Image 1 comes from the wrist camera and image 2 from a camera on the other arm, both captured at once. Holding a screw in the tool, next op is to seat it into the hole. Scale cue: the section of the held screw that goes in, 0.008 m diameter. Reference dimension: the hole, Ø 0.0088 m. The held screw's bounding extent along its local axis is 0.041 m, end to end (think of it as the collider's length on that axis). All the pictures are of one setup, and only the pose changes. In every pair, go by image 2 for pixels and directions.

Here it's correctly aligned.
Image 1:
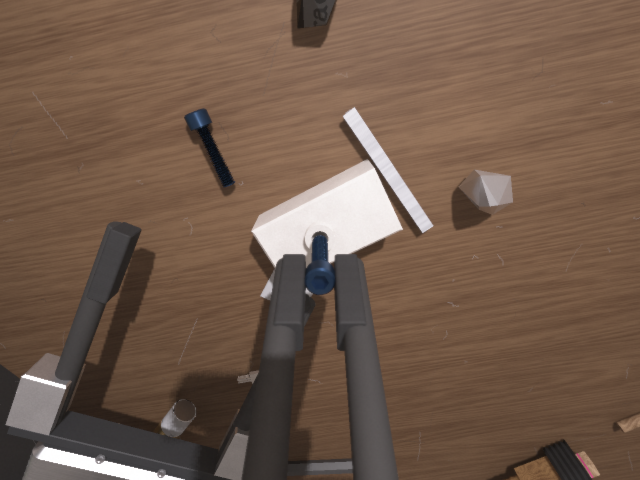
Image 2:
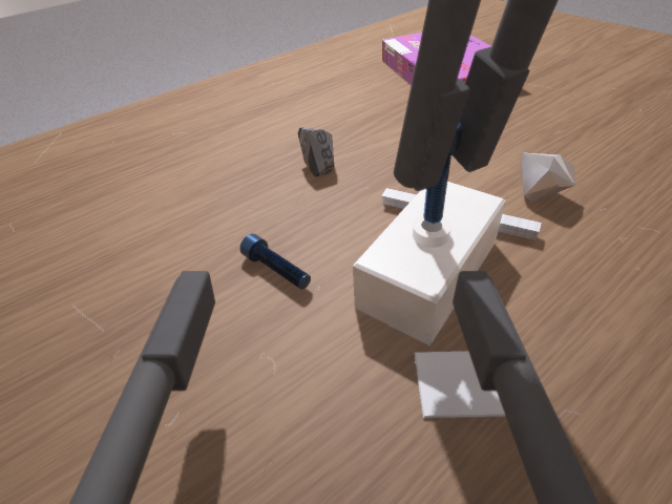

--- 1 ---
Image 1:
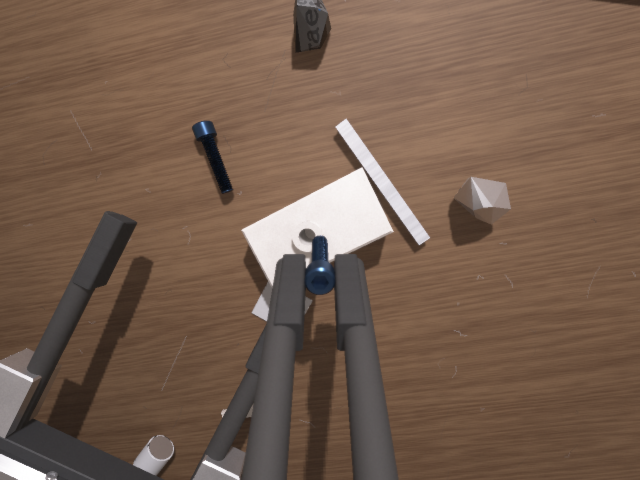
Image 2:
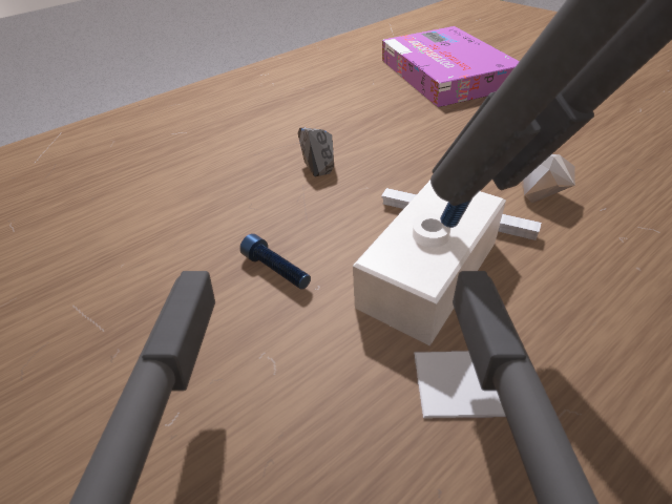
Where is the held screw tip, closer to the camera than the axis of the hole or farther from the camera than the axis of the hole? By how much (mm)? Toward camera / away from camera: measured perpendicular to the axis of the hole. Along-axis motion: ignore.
3 mm farther
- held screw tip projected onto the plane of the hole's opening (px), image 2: [448, 222]

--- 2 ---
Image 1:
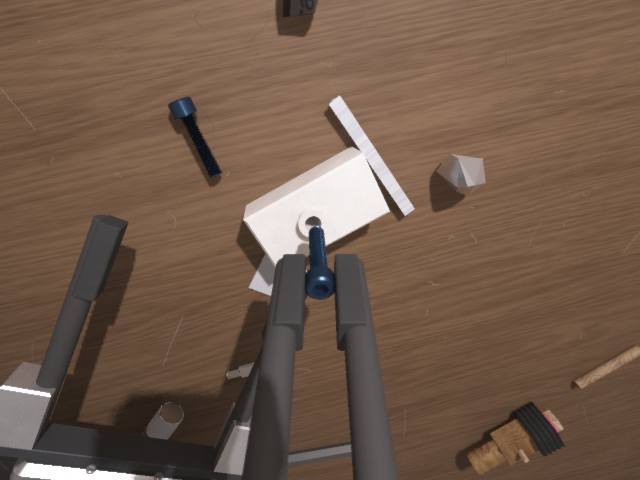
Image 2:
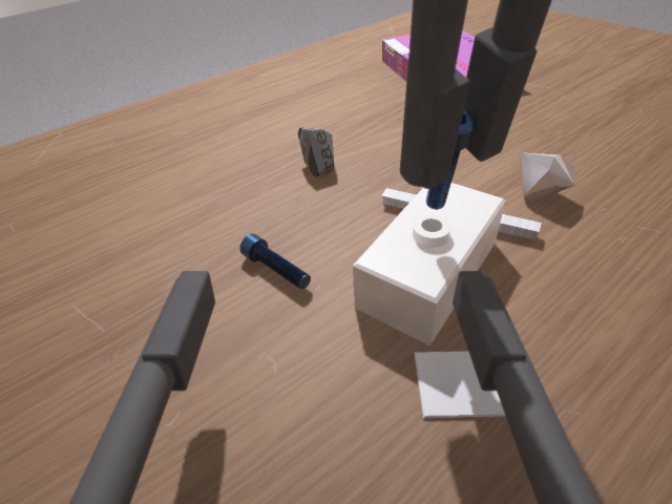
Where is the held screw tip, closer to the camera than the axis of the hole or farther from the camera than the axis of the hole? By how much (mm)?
0 mm
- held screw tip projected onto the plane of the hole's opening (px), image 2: [432, 225]
